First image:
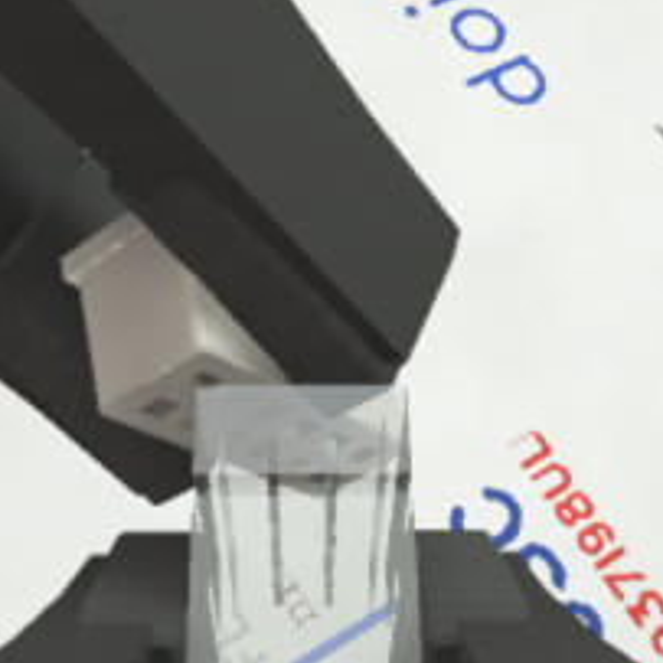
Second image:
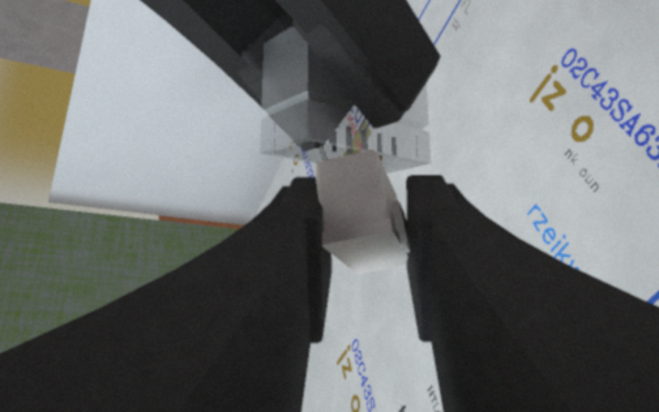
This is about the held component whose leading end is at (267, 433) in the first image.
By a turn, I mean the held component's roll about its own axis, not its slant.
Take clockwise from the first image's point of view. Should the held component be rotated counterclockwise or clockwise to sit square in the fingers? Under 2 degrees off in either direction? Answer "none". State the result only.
Counterclockwise

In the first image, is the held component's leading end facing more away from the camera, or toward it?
Toward

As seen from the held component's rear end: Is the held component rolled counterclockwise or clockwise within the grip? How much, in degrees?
10 degrees counterclockwise

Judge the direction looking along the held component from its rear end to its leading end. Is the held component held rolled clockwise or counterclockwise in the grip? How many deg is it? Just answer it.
10 degrees counterclockwise
